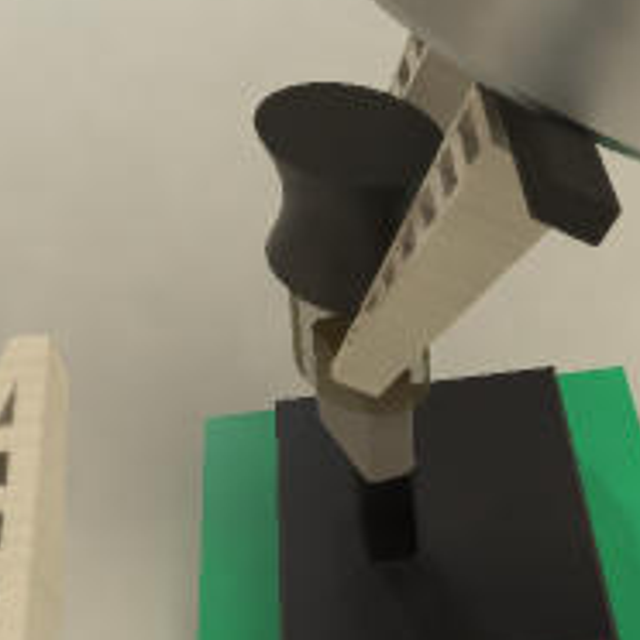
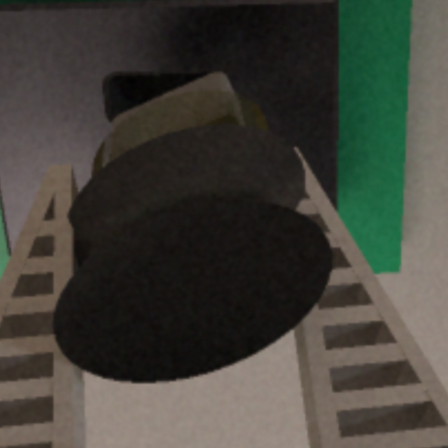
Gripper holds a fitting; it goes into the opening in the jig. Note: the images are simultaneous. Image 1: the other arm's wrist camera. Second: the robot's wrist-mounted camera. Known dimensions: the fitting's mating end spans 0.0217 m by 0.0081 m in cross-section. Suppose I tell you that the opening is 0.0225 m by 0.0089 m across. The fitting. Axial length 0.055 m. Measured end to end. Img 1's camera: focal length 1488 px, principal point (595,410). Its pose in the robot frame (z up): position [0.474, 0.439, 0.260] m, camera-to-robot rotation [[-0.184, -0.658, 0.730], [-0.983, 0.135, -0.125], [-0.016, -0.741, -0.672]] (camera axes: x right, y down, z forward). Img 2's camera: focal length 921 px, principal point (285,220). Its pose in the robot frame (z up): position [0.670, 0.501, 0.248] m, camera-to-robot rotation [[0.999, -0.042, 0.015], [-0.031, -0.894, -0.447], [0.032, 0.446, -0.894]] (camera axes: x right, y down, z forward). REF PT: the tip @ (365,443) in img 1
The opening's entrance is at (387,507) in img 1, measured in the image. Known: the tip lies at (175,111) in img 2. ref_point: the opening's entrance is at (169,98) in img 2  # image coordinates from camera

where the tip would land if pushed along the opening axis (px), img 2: (181,88)
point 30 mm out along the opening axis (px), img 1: (365,372)
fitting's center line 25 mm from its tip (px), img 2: (182,180)

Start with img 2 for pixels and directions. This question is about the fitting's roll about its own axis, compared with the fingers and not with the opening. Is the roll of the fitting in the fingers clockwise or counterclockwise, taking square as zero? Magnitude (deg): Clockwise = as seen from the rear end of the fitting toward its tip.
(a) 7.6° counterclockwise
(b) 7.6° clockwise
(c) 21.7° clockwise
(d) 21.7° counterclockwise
d

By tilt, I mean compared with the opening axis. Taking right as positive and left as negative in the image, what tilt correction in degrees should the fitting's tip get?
7.2°
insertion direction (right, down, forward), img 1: [0.02, 0.74, 0.67]
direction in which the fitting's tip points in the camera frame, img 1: [-0.05, 0.81, 0.58]

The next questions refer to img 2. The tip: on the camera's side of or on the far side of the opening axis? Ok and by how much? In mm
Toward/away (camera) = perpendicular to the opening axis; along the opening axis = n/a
2.5 mm to the camera's side

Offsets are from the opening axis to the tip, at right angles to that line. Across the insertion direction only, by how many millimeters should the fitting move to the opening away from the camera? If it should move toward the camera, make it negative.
+2.5 mm

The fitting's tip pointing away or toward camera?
toward

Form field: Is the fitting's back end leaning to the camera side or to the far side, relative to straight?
The back end leans 2.9° to the far side.

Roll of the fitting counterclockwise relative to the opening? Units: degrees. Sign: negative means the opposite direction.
21.7

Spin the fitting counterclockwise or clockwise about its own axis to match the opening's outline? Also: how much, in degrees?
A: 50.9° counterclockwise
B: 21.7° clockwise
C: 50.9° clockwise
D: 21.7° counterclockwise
B
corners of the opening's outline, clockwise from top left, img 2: (106,77), (227,73), (230,119), (111,122)
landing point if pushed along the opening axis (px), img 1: (374,499)

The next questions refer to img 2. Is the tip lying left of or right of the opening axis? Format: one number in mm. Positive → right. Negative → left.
1.8
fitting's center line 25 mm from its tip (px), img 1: (358,312)
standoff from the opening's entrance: 13.0 mm

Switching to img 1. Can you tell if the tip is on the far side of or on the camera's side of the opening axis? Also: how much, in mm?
2.5 mm to the far side

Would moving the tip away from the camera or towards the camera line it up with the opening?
towards
